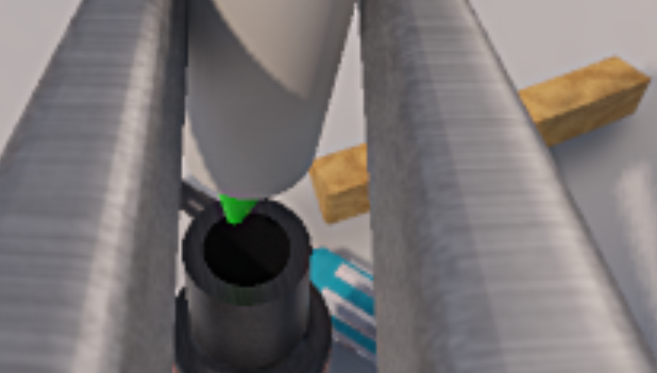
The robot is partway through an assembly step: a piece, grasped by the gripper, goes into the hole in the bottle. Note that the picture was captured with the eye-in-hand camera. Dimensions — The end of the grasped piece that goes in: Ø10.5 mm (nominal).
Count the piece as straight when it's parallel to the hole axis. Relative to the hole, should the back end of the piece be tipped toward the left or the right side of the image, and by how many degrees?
Toward the left side, 5.4 degrees

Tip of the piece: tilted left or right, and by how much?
Left by 5.4°

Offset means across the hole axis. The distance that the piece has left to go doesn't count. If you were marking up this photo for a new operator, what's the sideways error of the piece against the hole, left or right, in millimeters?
Left, 1.4 mm

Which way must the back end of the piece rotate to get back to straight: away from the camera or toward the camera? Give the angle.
Away from the camera, 5.9°

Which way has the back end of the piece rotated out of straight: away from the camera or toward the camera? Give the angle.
Toward the camera, 5.9°
